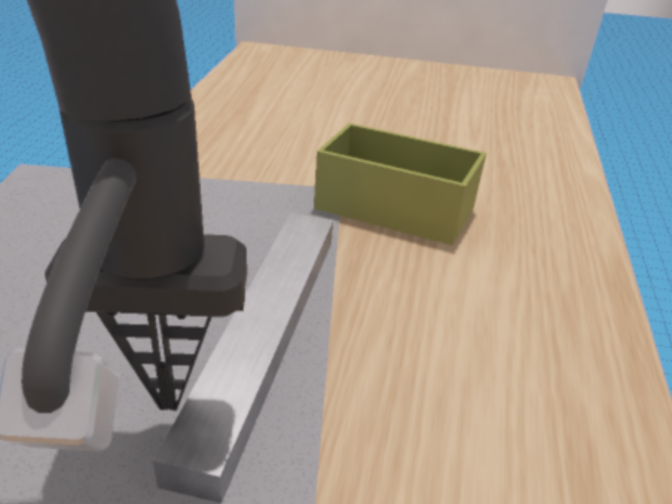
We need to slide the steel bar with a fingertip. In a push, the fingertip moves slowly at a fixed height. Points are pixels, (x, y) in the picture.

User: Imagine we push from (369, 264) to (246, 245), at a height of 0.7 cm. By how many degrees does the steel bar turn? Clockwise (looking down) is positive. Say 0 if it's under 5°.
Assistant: -24

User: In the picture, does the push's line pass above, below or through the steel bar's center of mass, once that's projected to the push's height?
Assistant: Above it
